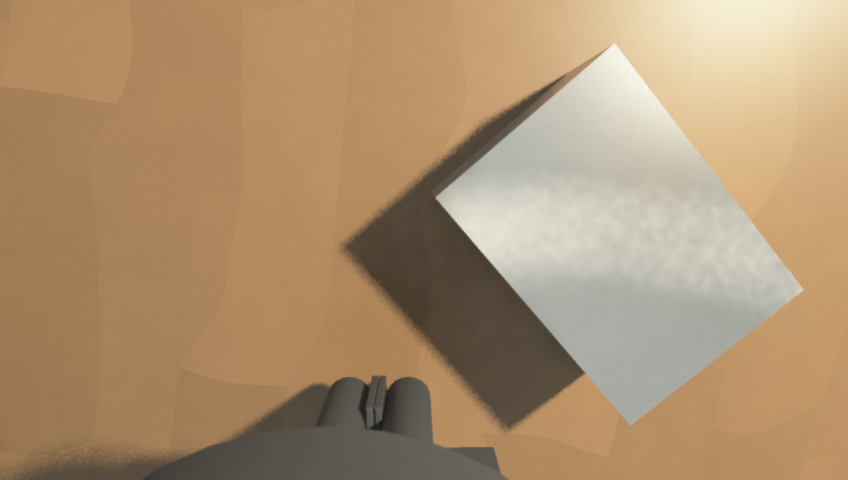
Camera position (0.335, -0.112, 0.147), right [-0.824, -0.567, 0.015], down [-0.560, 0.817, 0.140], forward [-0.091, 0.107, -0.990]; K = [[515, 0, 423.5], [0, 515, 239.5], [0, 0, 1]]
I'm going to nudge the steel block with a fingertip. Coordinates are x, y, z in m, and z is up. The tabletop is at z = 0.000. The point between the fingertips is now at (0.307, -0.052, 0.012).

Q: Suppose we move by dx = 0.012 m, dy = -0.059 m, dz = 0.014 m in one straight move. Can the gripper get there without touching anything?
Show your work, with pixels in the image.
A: Path of the gripper's tip: (379, 404) to (472, 207)
Height above the table: 0.012 m to 0.026 m
After 0.041 m, a finger hits the steel block at (496, 265).
Answer: No.
